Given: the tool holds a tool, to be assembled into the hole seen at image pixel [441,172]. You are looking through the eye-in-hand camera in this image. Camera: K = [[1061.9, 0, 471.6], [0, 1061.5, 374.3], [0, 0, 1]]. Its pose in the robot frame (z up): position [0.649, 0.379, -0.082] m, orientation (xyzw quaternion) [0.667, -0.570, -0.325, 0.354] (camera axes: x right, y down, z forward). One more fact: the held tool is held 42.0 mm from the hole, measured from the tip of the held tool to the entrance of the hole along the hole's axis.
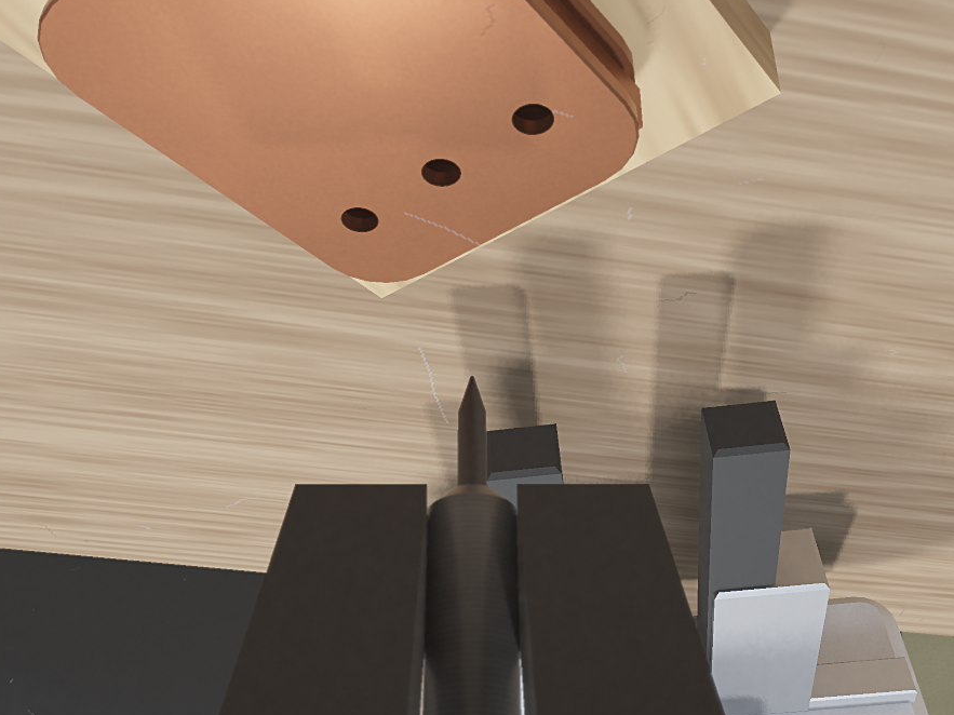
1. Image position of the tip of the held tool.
[472, 377]
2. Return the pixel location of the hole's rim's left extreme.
[421, 171]
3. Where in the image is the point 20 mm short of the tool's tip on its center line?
[472, 534]
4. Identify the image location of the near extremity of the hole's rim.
[441, 158]
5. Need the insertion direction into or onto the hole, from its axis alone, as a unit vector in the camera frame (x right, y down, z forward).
[0.03, -0.84, 0.54]
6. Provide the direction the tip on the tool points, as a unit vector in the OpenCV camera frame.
[0.00, -0.84, 0.54]
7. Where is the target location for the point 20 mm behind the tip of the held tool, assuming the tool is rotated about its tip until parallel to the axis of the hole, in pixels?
[466, 534]
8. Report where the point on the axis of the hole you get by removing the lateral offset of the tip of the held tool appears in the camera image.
[425, 420]
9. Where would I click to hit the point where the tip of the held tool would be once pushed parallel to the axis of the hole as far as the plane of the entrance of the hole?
[481, 121]
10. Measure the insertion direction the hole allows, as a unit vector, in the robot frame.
[0.00, 0.00, -1.00]
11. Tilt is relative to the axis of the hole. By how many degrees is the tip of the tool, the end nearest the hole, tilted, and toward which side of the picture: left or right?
2° to the left
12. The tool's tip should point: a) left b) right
b
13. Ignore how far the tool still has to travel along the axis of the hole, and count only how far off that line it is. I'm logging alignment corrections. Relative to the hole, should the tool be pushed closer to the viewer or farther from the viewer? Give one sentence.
It should be pushed farther from the viewer.
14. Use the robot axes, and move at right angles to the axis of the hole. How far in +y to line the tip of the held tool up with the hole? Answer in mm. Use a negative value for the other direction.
4.3
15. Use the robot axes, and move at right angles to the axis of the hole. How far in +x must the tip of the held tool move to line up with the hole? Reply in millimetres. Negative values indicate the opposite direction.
-11.1
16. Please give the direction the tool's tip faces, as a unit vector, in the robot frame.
[-0.01, 0.03, -1.00]
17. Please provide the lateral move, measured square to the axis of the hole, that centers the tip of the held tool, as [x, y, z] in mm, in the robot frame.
[-11.1, 4.3, 0.0]
